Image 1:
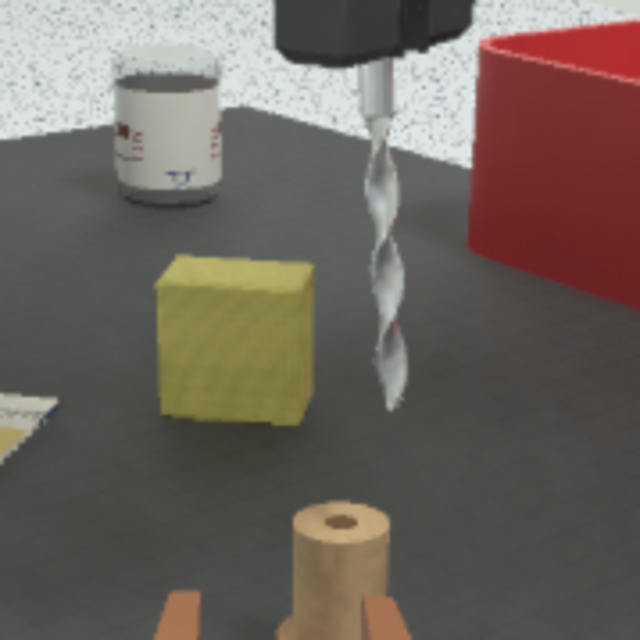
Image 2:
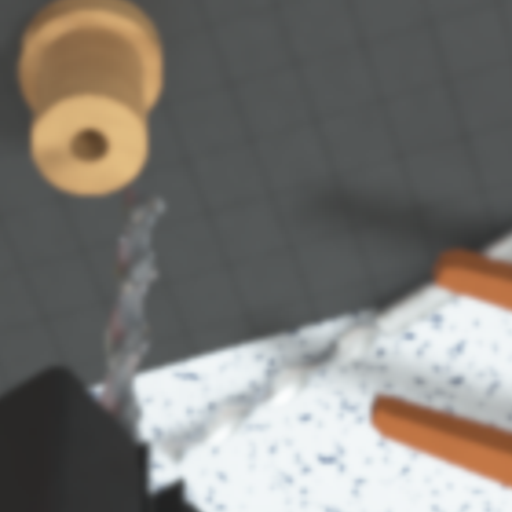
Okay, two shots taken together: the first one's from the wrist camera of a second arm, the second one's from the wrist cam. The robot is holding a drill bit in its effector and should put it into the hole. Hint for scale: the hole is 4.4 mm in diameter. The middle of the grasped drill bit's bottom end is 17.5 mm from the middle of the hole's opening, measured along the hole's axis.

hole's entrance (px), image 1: x=341, y=522
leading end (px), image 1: x=393, y=404
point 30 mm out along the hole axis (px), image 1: x=346, y=293
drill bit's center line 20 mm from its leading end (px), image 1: x=384, y=238
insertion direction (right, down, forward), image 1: [-0.03, 0.87, 0.48]
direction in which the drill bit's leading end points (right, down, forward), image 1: [0.06, 0.89, 0.44]
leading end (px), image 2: x=143, y=198
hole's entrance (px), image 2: x=89, y=145
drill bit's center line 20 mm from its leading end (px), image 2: x=129, y=326
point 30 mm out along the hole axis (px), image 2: x=86, y=306
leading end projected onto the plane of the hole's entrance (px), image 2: x=141, y=111
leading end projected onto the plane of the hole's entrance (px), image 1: x=388, y=535

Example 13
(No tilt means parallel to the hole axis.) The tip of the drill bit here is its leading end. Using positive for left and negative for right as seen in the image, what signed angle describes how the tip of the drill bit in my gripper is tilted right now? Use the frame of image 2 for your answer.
-4°

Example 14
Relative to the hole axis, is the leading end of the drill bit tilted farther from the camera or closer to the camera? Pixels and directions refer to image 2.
closer

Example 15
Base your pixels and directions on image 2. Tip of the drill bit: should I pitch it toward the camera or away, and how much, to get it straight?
Away, 4°

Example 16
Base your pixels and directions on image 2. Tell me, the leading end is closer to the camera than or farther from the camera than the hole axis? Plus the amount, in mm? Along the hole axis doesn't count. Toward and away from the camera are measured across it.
4.3 mm closer

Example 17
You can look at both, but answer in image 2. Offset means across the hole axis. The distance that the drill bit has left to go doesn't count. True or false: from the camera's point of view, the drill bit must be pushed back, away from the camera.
True
